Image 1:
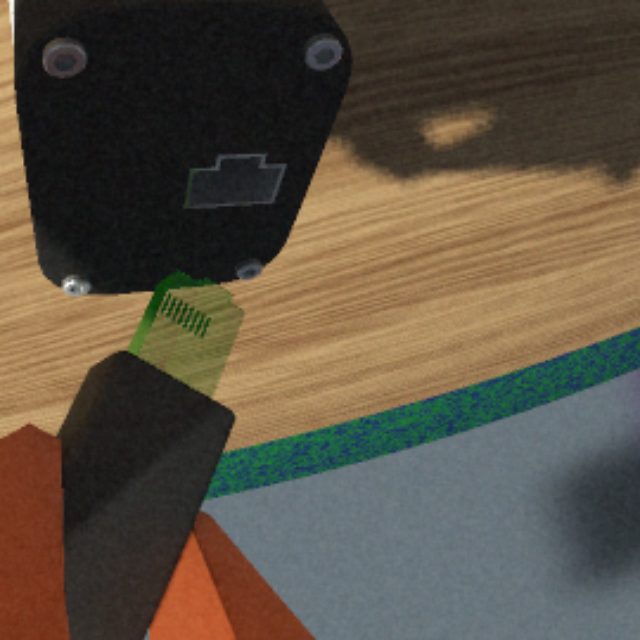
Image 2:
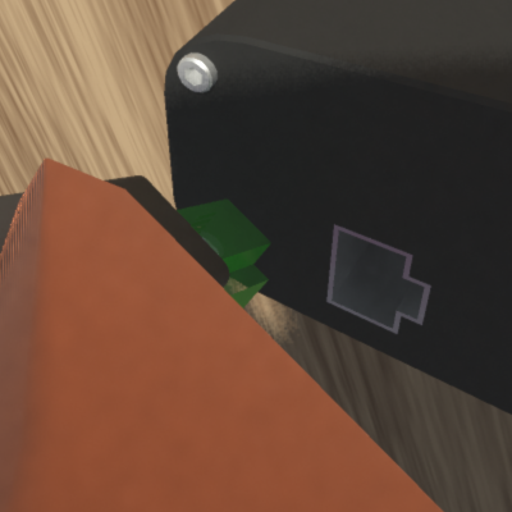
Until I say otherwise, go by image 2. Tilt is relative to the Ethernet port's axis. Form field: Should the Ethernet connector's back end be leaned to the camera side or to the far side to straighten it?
The back end should be leaned 28° to the far side.
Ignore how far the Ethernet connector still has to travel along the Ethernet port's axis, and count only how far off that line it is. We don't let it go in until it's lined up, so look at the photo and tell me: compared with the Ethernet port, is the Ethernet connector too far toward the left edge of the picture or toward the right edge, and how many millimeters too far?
Toward the left edge, 14 mm
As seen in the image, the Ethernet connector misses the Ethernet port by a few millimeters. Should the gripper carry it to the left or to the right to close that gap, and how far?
To the right, 14 mm
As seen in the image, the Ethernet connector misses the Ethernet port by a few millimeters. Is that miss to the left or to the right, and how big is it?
To the left, 14 mm
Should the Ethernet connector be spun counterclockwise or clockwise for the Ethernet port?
Counterclockwise
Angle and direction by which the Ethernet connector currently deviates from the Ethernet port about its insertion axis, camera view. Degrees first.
21° clockwise
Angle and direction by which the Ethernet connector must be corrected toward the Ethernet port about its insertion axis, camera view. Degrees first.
21° counterclockwise
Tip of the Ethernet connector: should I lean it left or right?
Left.
